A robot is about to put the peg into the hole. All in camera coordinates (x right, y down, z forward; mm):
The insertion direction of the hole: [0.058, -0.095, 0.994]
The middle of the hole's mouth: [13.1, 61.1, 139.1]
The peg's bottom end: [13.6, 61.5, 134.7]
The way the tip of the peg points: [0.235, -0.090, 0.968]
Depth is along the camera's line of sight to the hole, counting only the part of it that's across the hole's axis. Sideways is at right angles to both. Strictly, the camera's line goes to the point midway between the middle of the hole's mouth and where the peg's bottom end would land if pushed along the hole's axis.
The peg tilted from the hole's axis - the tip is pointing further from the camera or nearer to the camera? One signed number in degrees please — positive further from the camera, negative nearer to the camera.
0.9
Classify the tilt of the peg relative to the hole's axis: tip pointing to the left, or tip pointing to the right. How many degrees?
right, 10.2°
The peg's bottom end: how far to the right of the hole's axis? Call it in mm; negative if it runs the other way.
0.7
